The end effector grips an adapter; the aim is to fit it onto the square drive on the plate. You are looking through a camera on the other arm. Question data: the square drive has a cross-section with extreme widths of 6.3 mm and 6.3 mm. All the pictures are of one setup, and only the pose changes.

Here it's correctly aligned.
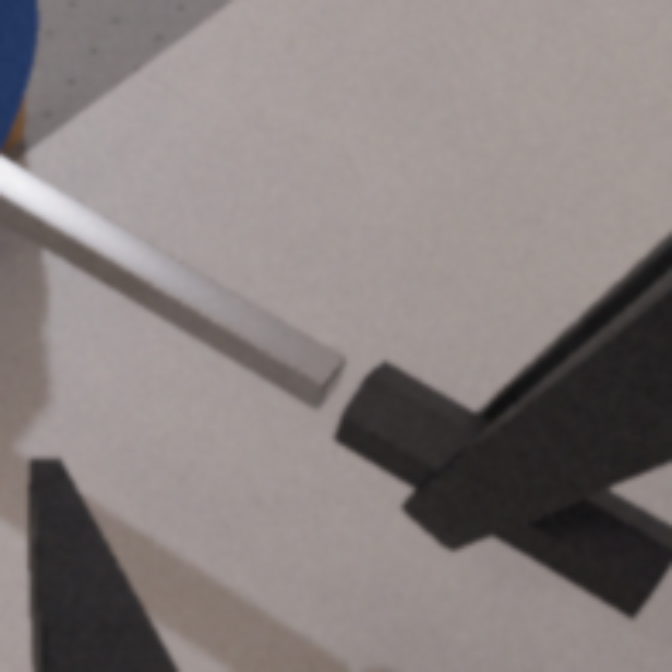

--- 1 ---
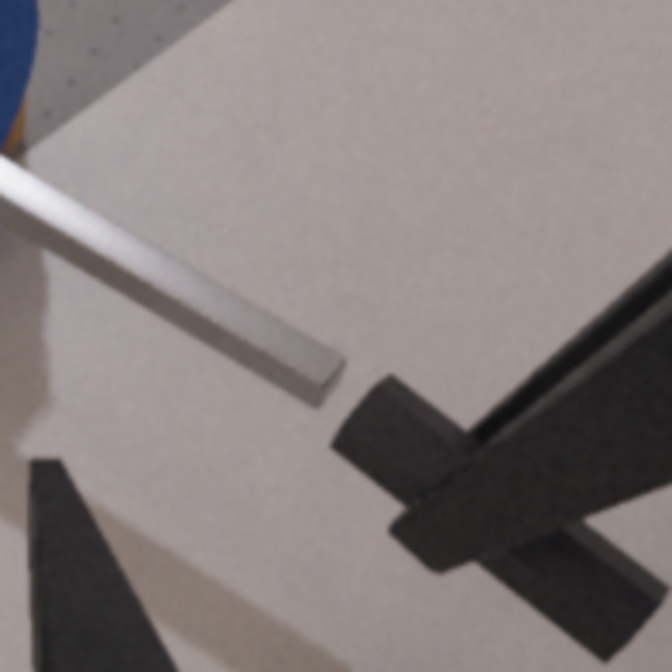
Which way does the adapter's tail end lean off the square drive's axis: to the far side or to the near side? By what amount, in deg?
3 degrees to the far side
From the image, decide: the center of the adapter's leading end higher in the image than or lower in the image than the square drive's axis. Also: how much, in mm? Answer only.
1 mm lower
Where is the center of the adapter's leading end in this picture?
(358, 409)
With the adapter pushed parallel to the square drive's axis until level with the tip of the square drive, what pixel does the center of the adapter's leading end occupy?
(325, 389)

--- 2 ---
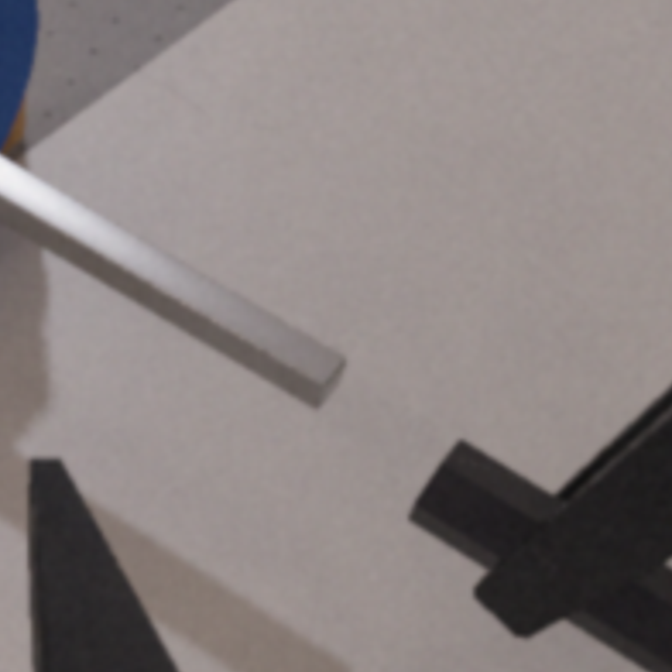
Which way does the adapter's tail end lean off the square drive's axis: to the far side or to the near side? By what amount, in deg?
2 degrees to the far side
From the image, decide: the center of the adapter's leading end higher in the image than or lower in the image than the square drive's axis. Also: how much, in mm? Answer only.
4 mm lower
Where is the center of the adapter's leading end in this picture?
(432, 478)
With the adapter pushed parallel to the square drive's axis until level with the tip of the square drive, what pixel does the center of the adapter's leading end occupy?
(313, 407)

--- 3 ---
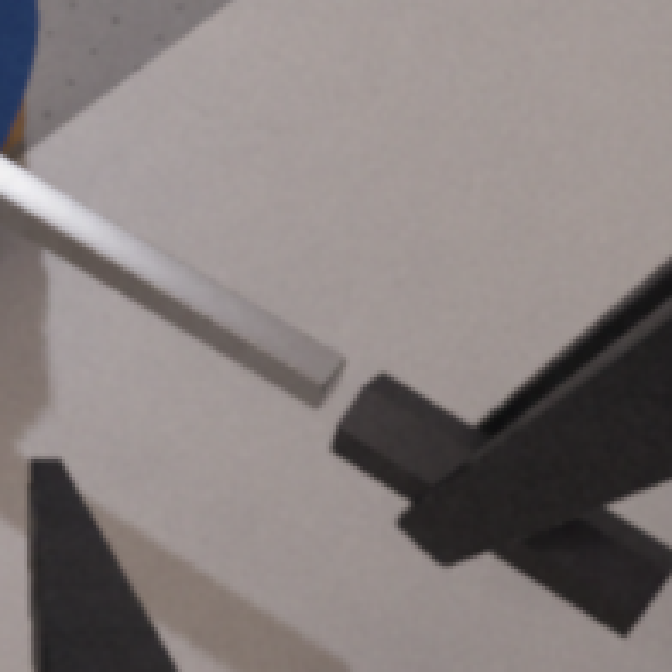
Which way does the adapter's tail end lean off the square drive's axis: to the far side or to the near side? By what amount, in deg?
1 degree to the near side
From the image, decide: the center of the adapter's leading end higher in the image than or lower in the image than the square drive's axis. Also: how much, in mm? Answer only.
1 mm lower
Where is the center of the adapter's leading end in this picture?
(354, 410)
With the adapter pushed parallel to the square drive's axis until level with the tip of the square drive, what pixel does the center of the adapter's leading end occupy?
(326, 393)

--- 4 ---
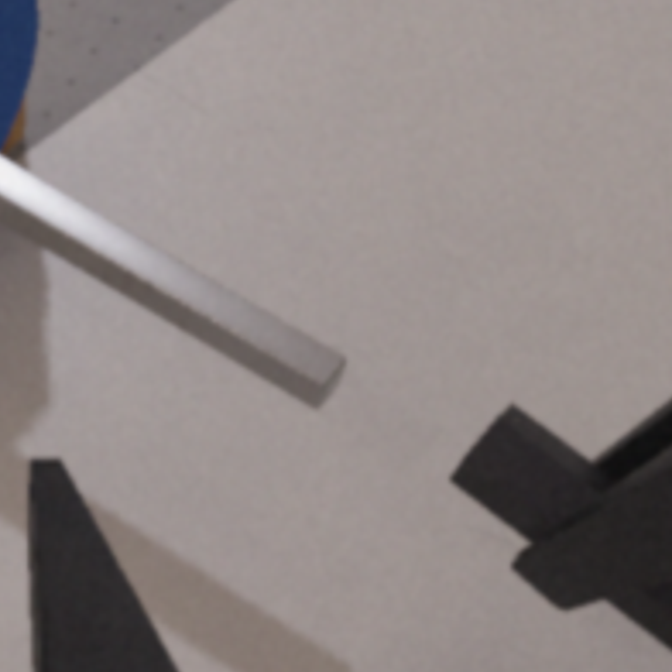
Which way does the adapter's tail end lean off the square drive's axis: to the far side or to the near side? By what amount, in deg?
2 degrees to the far side
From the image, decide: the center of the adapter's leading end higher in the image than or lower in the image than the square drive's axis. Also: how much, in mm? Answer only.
3 mm higher
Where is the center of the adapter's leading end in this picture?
(479, 440)
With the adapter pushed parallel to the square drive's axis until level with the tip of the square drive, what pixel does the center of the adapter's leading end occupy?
(341, 360)

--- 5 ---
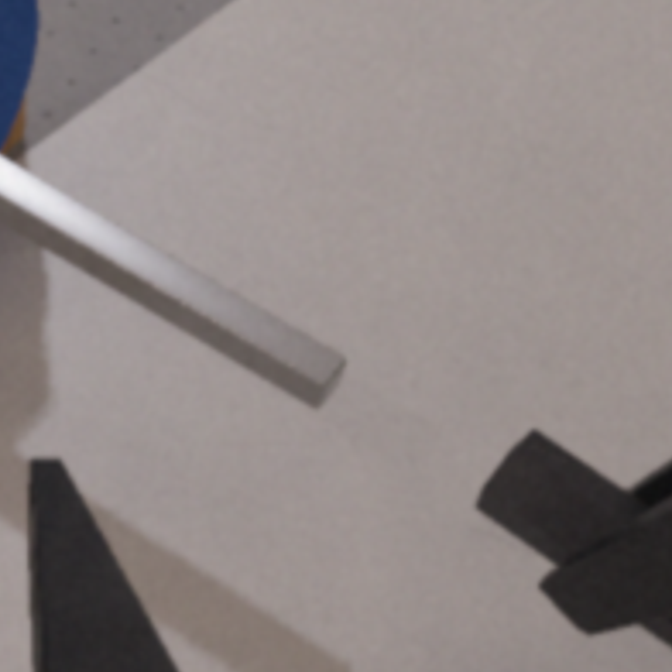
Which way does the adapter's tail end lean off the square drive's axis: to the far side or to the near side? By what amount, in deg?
3 degrees to the near side
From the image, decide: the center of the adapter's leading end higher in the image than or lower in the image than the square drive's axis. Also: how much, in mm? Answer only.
2 mm higher
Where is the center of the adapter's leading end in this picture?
(503, 467)
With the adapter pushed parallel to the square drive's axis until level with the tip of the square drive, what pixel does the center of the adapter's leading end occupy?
(338, 371)

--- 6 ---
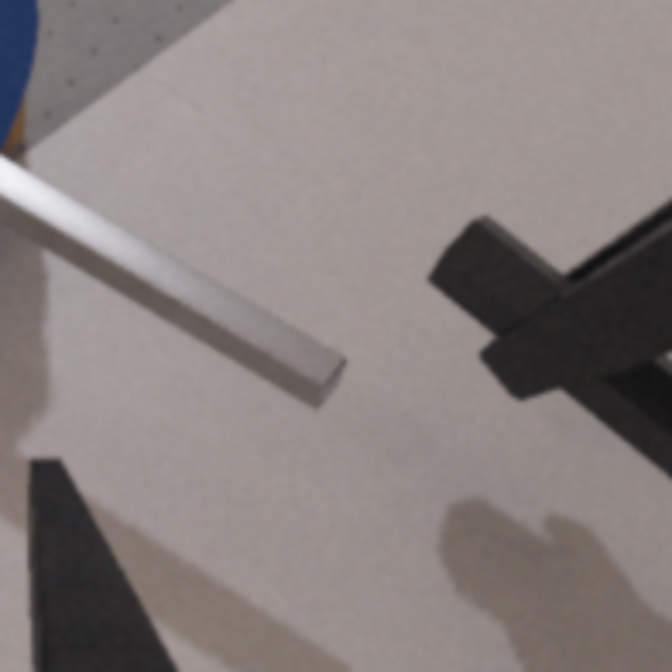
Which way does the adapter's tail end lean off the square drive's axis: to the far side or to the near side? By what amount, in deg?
0 degrees
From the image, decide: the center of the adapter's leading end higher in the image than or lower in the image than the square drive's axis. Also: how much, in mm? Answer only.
25 mm higher
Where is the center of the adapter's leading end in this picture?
(455, 246)
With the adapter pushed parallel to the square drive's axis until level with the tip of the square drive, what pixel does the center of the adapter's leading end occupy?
(448, 243)

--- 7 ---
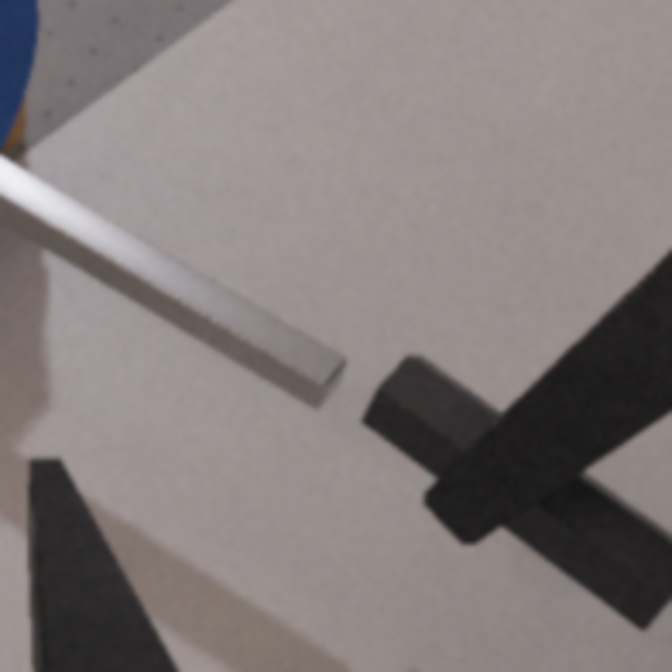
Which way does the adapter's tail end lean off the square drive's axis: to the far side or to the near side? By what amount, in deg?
4 degrees to the near side
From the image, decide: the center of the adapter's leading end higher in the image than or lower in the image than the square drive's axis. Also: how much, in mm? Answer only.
4 mm higher
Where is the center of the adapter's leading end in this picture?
(390, 387)
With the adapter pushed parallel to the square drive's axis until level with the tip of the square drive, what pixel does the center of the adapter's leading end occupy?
(348, 363)
